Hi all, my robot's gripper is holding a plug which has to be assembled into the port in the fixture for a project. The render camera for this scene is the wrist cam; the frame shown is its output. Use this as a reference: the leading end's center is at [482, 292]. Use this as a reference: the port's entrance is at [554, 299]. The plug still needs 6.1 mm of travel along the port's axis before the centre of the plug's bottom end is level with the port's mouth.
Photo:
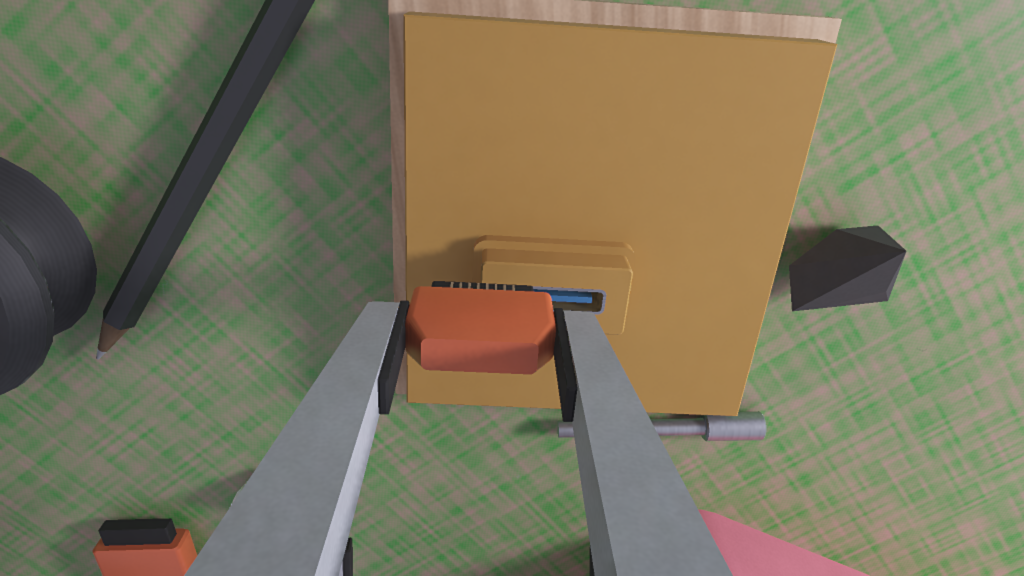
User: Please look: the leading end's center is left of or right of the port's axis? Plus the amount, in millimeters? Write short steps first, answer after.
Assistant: Leading end at [482, 292], port at [554, 299]
Gap along the axis ≈ 6.1 mm
Pushed straight in, it lands at [483, 280]
Its miss has a component of 70.1 px left
Scale that way ≈ 4.43 px/mm
Offset = 70.1 / 4.43 = 15.8 mm
Final answer: Left, 15.8 mm

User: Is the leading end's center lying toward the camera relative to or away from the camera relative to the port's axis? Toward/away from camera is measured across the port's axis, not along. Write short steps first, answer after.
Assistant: Leading end at [482, 292], port at [554, 299]
Gap along the axis ≈ 6.1 mm
Pushed straight in, it lands at [483, 280]
Its miss has a component of 24.3 px toward the camera
Scale that way ≈ 3.95 px/mm
Offset = 24.3 / 3.95 = 6.2 mm
Final answer: Toward

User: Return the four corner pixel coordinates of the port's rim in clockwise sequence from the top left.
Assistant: [507, 287], [603, 292], [601, 312], [505, 307]

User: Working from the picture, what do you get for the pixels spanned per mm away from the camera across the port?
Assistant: 3.9

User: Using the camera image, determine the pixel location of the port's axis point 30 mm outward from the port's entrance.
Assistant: [566, 374]

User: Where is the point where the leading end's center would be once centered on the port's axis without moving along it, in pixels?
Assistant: [556, 312]
